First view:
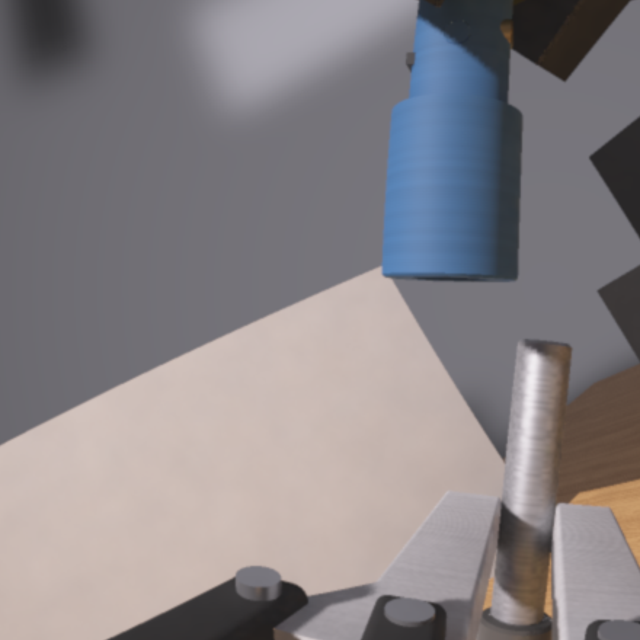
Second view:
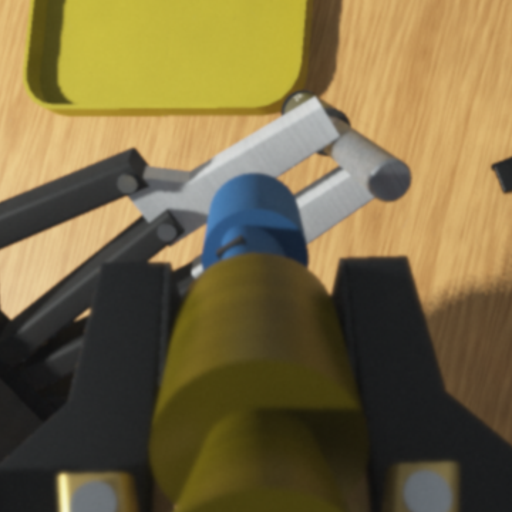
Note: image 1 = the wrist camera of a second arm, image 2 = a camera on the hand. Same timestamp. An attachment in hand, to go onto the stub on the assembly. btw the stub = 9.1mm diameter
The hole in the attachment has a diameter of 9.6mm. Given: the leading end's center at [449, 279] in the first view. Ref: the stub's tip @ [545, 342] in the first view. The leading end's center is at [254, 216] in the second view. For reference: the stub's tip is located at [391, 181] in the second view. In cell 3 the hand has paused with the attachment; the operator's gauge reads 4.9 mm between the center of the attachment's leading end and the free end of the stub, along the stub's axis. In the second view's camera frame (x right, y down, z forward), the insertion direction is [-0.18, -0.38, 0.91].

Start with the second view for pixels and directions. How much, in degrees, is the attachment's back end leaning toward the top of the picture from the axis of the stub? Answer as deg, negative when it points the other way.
0

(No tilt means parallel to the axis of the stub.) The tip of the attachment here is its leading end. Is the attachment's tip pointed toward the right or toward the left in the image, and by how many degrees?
Toward the right, 8°

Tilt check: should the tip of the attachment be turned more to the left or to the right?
left

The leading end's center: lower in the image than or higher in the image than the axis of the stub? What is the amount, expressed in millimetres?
Lower, 3.9 mm

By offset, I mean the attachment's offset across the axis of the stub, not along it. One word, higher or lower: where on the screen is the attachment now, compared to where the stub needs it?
lower

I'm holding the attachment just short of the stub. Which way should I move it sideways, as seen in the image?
Right.

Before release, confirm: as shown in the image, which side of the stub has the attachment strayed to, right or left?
Left
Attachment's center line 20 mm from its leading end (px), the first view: [456, 124]
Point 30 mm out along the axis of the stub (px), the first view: [562, 171]
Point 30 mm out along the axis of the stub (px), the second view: [458, 233]
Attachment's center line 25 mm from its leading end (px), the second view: [255, 270]
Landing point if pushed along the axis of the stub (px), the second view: [250, 208]
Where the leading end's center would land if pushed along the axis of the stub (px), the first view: [444, 318]

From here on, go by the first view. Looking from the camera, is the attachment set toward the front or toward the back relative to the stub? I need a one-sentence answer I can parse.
It is set toward the front.

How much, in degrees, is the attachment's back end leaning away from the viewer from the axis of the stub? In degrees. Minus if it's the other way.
-7

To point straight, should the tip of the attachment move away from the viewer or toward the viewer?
toward
